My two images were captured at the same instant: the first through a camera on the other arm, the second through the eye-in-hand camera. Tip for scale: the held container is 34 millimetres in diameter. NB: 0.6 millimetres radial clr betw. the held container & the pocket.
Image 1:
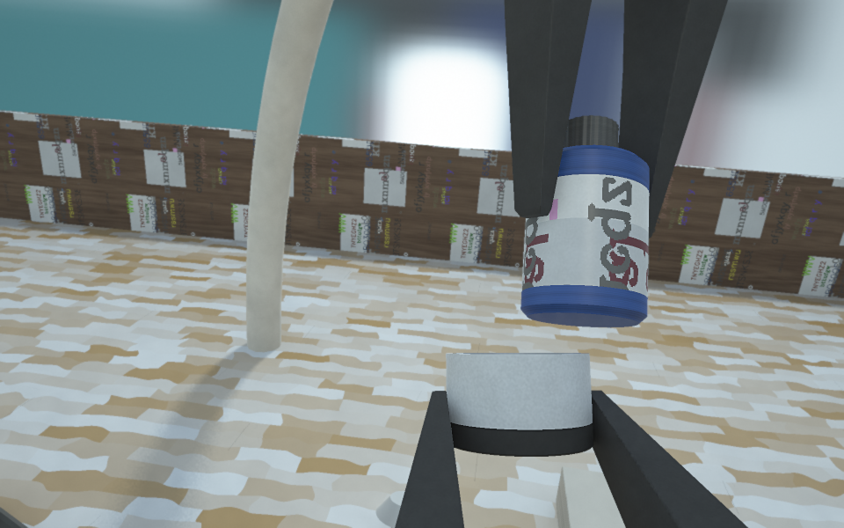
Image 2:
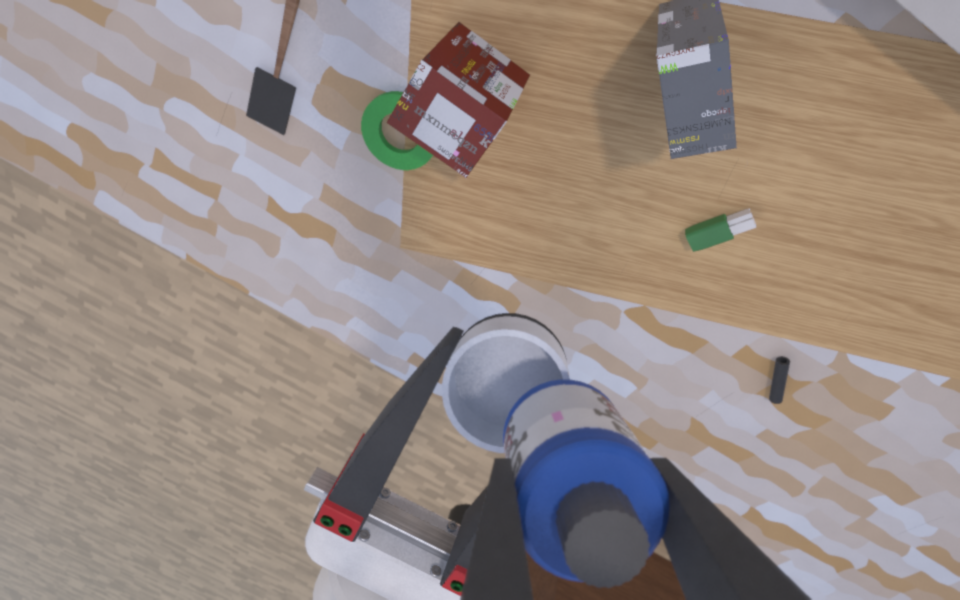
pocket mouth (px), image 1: [516, 353]
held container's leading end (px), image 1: [581, 320]
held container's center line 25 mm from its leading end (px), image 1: [584, 234]
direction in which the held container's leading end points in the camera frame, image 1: [-0.09, 0.98, -0.20]
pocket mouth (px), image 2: [506, 392]
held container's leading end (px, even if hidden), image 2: [561, 433]
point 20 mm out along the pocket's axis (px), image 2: [503, 417]
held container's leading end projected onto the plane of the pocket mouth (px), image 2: [560, 421]
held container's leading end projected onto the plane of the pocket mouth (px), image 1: [583, 353]

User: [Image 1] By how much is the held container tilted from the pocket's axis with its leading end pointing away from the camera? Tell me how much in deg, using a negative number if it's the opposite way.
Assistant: -4.3

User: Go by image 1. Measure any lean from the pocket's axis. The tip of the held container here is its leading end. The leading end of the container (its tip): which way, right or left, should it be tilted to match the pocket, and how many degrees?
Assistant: Right, 4.7°

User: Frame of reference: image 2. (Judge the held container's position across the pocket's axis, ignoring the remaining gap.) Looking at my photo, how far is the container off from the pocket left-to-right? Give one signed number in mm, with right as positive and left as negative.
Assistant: +16.2 mm

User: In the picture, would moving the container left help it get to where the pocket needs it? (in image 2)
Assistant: Yes
